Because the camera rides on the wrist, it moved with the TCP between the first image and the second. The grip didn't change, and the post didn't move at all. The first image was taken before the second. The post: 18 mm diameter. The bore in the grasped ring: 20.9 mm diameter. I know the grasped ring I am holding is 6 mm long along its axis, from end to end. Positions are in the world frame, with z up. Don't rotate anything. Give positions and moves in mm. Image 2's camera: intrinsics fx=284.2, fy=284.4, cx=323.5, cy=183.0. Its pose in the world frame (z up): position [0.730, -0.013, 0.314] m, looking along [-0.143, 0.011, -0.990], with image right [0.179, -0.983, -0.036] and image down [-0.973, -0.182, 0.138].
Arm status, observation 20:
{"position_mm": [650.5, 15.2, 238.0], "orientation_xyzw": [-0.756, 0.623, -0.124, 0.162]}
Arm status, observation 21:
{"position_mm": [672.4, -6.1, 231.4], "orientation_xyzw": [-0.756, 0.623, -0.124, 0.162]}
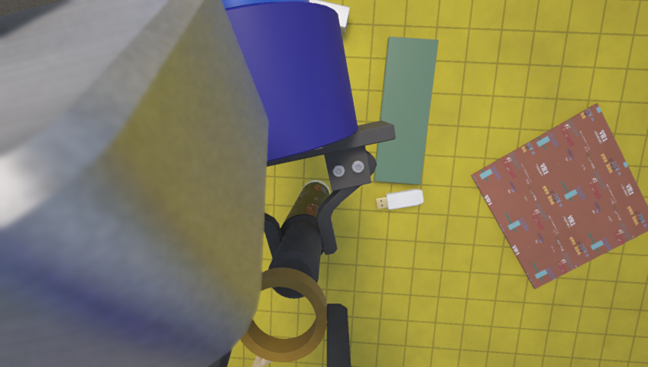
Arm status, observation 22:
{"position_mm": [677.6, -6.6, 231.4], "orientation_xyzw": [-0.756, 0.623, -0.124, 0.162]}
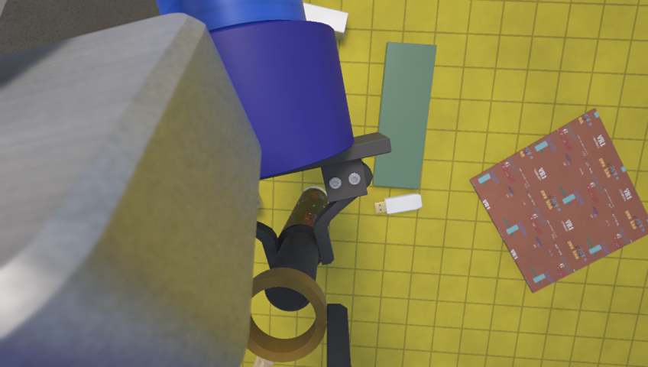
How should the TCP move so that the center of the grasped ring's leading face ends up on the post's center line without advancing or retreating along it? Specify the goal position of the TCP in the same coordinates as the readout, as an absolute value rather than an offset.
[677.5, -6.6, 231.4]

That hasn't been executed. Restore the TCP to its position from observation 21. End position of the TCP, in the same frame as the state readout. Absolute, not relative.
[672.4, -6.1, 231.4]
